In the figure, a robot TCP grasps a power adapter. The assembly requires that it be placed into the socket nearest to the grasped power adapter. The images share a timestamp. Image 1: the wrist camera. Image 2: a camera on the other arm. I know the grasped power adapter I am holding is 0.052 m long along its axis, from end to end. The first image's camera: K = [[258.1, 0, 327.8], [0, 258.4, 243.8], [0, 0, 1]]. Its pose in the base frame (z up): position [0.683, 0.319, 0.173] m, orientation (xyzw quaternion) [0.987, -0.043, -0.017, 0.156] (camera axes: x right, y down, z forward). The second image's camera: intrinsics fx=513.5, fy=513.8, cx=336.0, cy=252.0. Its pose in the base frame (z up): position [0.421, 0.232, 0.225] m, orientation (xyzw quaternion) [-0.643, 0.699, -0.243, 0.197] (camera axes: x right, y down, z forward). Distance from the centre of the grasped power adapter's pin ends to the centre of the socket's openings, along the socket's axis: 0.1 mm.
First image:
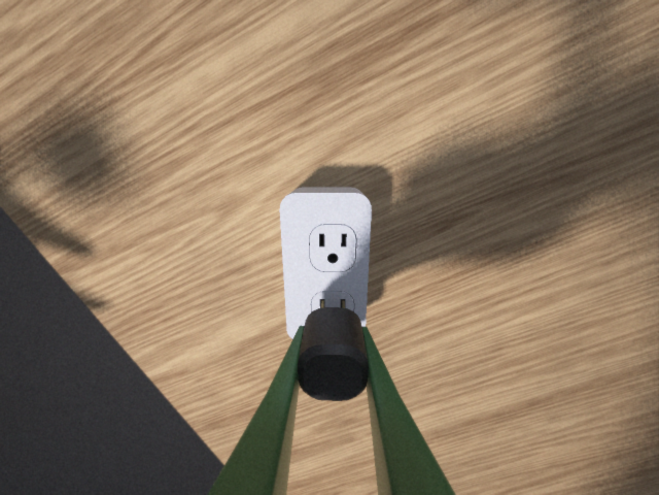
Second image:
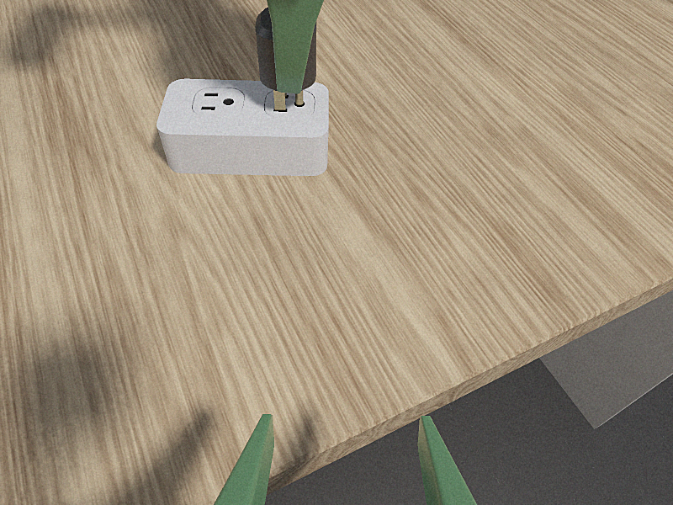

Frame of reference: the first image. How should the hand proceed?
It's lined up and straight, so slide it straight in.
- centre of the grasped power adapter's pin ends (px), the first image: [333, 311]
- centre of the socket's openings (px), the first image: [332, 311]
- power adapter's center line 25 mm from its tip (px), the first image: [332, 337]
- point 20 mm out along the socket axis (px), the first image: [332, 331]
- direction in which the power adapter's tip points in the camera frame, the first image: [0.02, -0.31, 0.95]
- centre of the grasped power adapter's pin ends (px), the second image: [289, 102]
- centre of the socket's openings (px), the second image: [289, 103]
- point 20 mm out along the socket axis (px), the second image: [288, 74]
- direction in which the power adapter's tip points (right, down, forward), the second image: [-0.04, 0.59, 0.80]
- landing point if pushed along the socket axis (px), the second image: [289, 103]
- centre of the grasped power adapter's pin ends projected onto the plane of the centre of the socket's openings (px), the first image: [333, 311]
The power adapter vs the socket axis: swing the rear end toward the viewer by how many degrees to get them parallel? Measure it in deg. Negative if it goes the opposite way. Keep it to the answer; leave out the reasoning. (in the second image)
0
